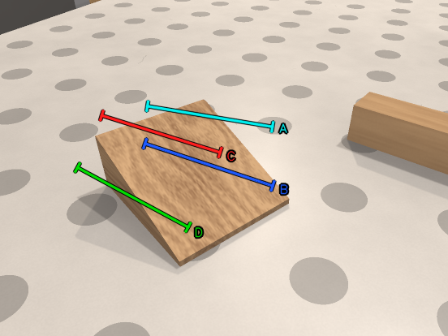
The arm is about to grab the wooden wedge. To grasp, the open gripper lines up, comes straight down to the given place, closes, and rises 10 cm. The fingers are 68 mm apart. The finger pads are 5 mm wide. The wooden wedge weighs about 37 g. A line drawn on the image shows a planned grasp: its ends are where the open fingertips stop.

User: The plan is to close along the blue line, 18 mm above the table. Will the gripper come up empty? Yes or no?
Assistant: Yes
